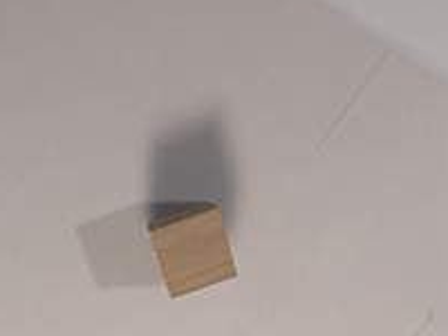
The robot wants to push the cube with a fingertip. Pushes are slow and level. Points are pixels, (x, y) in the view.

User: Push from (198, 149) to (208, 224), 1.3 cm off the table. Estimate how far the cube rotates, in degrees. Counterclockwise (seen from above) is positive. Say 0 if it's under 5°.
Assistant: -20

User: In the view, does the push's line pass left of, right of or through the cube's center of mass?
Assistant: Right of it

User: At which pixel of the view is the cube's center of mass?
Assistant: (190, 249)
